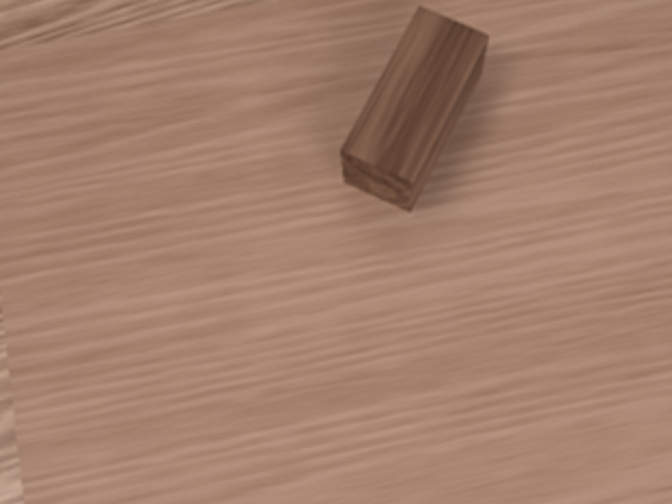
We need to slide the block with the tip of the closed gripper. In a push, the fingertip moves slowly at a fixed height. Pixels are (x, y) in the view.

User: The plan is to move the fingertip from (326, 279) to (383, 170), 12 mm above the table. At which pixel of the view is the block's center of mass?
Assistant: (415, 110)

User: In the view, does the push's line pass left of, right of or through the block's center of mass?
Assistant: Through it

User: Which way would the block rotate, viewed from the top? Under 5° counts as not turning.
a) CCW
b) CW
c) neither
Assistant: c
